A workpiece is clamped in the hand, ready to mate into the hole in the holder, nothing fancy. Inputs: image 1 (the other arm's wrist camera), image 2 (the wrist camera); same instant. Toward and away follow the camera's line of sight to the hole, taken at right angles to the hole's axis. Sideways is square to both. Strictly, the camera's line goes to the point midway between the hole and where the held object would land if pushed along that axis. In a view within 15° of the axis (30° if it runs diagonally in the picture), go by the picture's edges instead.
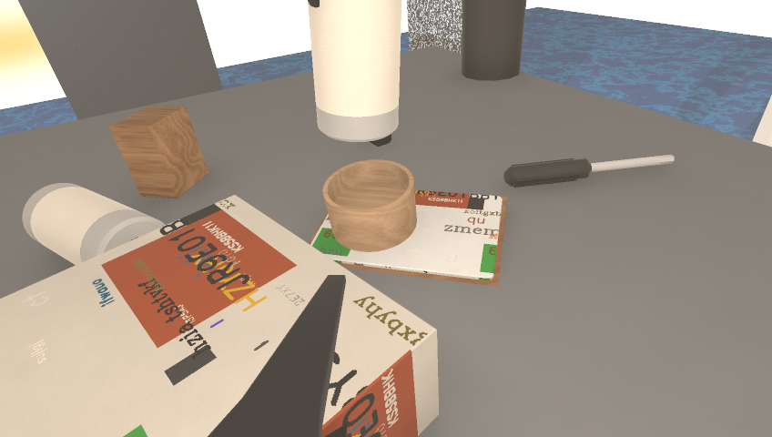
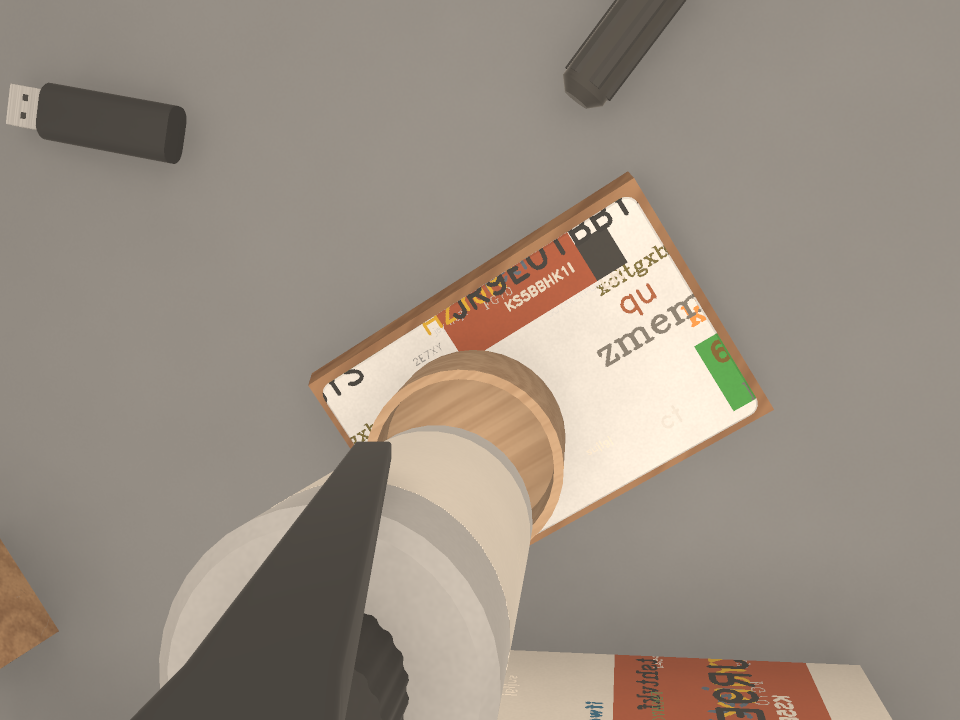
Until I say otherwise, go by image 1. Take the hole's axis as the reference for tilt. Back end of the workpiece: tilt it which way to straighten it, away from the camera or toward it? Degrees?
Toward the camera, 5°
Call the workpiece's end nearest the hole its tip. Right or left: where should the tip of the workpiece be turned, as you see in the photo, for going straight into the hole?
right
